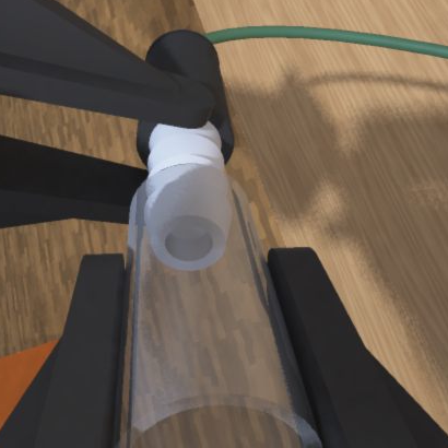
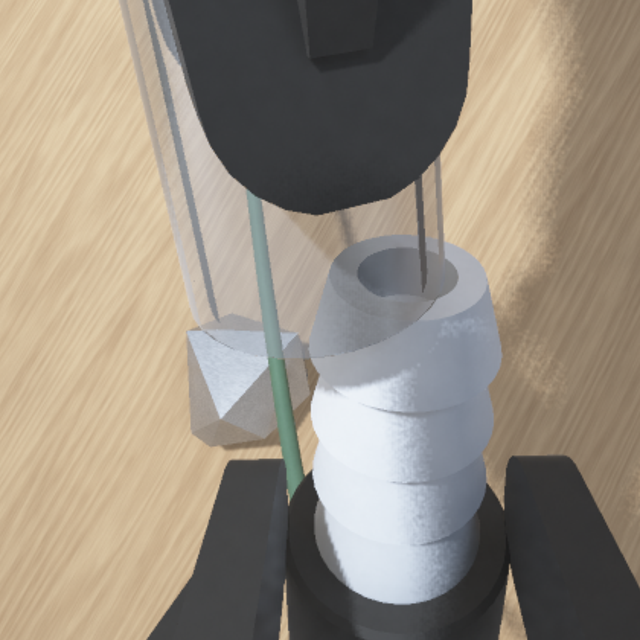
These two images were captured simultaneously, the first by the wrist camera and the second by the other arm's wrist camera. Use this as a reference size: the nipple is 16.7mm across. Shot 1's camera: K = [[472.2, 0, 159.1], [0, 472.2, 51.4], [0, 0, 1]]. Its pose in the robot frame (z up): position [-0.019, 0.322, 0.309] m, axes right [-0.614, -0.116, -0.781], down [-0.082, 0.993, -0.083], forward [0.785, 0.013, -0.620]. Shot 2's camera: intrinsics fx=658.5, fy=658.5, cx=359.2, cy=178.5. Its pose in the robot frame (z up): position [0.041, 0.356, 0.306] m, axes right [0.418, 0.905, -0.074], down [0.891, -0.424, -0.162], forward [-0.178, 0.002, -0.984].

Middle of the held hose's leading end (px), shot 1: (189, 214)
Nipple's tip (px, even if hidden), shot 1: (188, 243)
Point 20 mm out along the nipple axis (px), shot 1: (193, 357)
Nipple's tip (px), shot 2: (407, 273)
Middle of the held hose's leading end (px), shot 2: (318, 278)
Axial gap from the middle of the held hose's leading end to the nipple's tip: 1.0 mm
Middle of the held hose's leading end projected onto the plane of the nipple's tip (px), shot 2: (318, 289)
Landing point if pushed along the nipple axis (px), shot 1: (189, 209)

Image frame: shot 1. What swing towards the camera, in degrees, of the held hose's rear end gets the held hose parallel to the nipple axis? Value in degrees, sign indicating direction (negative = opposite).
-5.0

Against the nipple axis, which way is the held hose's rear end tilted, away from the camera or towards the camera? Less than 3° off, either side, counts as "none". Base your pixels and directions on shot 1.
Towards

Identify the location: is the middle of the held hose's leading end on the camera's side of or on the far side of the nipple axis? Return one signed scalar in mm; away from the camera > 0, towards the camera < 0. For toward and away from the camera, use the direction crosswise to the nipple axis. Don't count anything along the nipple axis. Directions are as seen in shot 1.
-7.6

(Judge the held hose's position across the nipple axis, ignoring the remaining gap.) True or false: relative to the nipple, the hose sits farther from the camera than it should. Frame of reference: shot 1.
False

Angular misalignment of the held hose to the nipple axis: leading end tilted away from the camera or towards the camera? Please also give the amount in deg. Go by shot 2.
Towards, 0.4°
